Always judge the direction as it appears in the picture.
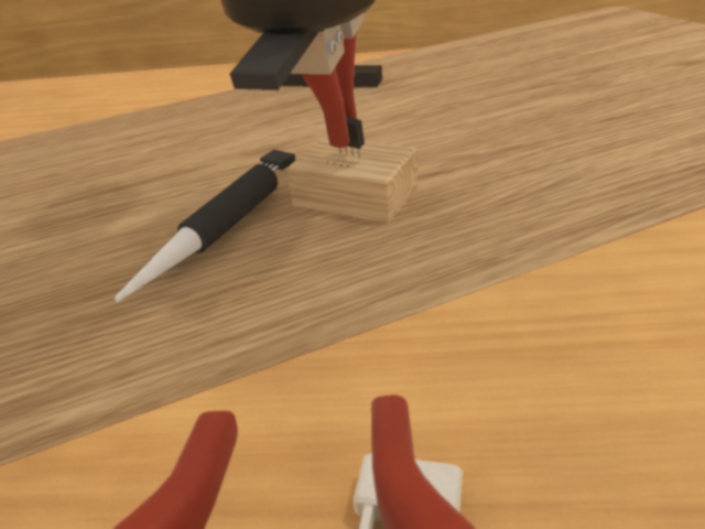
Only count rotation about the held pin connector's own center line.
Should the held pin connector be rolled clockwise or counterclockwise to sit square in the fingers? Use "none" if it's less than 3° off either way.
counterclockwise

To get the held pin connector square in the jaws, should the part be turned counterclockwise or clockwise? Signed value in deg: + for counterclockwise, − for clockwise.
14.9
